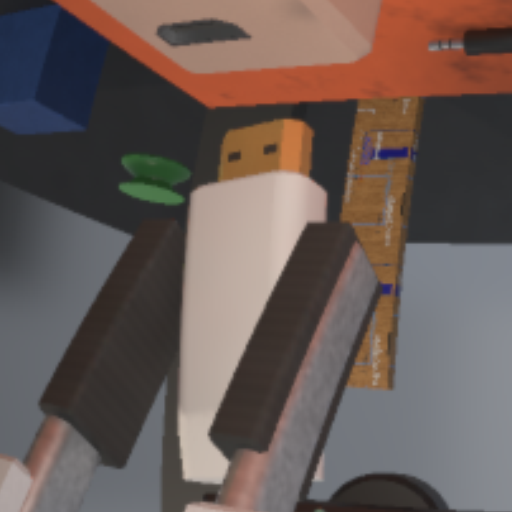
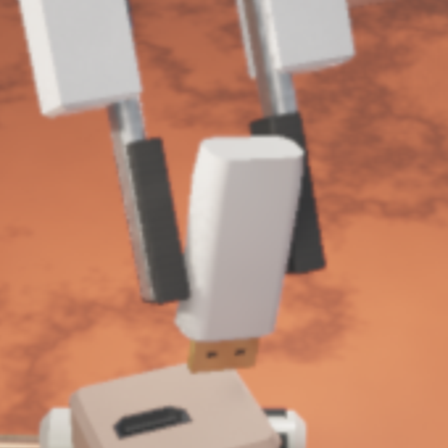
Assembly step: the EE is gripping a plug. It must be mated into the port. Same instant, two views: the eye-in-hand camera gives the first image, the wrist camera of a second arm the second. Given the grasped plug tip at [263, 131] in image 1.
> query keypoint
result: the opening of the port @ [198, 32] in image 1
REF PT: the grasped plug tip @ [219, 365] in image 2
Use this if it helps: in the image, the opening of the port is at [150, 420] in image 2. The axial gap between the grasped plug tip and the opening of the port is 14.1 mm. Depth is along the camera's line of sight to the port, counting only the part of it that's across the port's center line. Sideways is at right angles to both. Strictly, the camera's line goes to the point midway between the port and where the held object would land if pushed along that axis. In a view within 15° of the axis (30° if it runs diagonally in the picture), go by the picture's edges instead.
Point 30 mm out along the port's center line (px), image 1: [155, 234]
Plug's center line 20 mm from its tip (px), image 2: [232, 277]
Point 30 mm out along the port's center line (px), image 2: [148, 302]
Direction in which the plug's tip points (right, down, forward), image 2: [-0.10, 0.85, 0.51]
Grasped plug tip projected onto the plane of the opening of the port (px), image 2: [218, 419]
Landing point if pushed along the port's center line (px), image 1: [283, 38]

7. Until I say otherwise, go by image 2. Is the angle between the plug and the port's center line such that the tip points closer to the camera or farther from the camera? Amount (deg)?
7° closer

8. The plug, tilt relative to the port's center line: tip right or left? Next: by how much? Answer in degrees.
7° left

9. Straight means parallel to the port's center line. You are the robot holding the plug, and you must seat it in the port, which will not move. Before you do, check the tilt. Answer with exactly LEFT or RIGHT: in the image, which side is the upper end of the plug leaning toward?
RIGHT

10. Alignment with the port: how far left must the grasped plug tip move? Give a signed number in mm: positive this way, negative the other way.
14.0

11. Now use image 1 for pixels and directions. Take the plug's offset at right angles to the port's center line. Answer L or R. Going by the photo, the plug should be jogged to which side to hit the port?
L

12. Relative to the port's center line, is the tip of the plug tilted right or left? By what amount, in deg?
4° left
